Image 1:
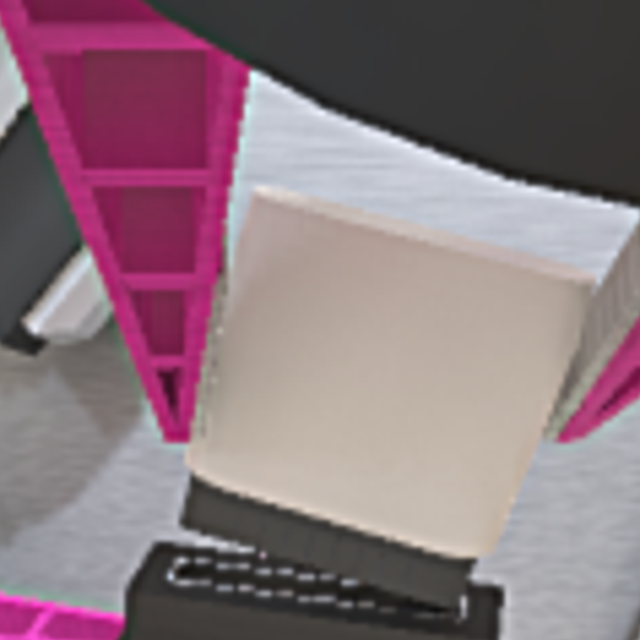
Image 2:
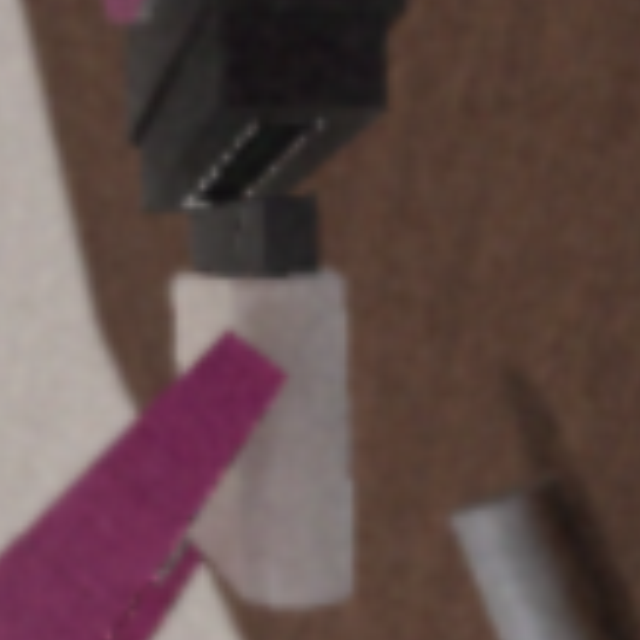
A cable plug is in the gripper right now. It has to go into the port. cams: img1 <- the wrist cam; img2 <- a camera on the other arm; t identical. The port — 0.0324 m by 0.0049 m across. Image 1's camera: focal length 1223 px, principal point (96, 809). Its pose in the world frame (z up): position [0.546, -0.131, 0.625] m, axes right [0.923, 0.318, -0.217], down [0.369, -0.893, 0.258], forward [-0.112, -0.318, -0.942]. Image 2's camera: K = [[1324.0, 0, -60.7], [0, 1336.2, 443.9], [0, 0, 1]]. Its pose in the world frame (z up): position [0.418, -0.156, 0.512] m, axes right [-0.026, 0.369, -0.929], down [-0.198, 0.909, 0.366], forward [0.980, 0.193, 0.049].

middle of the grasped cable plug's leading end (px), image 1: (317, 562)
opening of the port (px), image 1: (314, 588)
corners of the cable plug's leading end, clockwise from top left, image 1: (186, 515), (458, 597), (456, 613), (177, 528)
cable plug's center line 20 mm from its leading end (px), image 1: (374, 384)
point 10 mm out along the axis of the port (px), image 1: (324, 504)
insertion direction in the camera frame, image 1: [0.00, 0.80, 0.60]
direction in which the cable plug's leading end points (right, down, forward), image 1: [-0.19, 0.80, 0.57]
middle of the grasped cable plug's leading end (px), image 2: (245, 201)
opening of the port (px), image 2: (245, 168)
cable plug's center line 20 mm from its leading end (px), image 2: (254, 413)
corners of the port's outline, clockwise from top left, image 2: (260, 121), (320, 121), (233, 205), (187, 205)
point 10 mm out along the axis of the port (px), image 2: (246, 275)
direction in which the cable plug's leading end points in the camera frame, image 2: [-0.08, -0.99, -0.15]
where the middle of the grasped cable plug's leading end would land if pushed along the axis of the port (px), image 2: (245, 168)
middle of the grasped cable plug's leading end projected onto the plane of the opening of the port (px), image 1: (314, 588)
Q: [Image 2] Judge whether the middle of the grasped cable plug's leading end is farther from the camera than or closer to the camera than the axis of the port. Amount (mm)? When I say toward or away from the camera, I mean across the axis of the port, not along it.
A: 0.0 mm
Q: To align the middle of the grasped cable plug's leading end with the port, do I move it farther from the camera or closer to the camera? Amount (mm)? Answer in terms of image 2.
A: 0.0 mm
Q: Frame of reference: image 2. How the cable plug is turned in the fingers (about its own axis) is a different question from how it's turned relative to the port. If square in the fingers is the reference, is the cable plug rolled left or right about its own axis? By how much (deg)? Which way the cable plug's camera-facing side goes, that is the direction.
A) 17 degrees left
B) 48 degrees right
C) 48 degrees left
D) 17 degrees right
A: D
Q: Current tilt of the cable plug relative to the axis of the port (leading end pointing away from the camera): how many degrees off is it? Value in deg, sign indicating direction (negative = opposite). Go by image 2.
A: -11
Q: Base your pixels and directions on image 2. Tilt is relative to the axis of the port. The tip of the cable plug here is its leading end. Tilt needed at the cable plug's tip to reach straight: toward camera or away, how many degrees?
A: Away, 11°
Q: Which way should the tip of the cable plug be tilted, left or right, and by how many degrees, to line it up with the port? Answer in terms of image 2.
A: Right, 2 degrees
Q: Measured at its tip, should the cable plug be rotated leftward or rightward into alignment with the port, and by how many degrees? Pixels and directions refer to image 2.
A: Rightward, 2°
